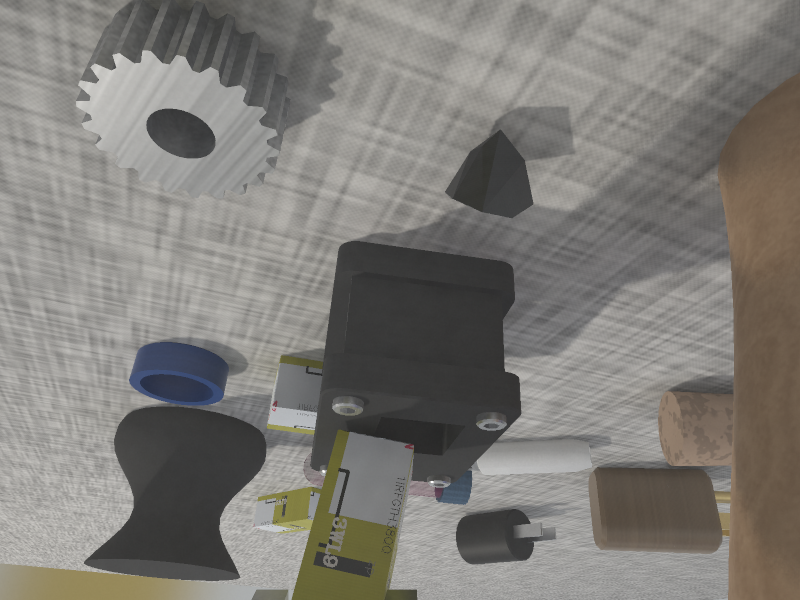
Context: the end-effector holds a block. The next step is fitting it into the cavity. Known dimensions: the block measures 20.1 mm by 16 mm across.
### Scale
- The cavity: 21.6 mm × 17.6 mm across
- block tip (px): (377, 452)
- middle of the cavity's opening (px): (414, 437)
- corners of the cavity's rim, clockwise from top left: (381, 416), (465, 425), (442, 455), (368, 448)
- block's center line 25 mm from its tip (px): (349, 573)
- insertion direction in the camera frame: [0.05, -0.86, 0.51]
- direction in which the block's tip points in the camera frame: [0.20, -0.82, 0.53]
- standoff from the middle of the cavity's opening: 3.1 mm
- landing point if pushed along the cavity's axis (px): (378, 438)
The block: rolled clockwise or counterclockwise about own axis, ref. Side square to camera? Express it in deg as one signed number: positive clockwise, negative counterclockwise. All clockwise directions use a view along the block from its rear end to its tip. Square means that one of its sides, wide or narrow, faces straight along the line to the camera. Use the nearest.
-6
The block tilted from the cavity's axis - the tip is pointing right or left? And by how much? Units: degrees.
right, 9°
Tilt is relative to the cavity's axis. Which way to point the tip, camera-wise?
Toward the camera.
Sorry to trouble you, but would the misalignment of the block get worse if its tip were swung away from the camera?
Yes
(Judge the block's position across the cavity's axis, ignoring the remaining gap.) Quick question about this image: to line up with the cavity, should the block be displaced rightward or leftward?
It should be displaced rightward.
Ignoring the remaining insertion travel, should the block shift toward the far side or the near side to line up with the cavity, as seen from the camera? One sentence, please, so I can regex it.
It should shift toward the near side.
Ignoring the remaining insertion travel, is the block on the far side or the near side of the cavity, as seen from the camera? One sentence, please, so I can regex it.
It is on the far side.
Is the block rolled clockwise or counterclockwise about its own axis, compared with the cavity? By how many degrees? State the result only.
counterclockwise, 9°
